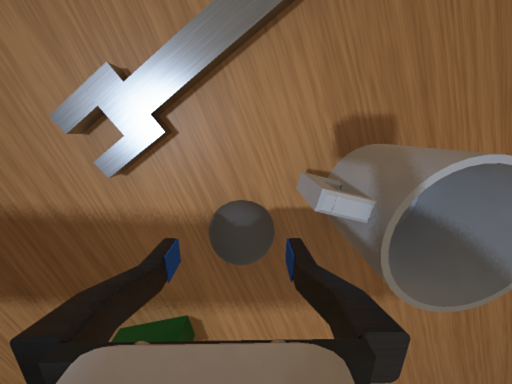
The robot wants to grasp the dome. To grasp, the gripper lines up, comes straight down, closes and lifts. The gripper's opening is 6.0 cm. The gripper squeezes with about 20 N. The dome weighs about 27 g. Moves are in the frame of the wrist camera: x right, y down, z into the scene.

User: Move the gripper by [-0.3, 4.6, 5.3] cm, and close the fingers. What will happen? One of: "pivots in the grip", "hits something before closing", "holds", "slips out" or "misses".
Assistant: misses

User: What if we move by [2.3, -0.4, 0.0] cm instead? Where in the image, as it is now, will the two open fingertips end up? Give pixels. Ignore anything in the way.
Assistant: [221, 243] and [326, 243]

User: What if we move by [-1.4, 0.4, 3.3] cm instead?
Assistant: [178, 241] and [260, 241]
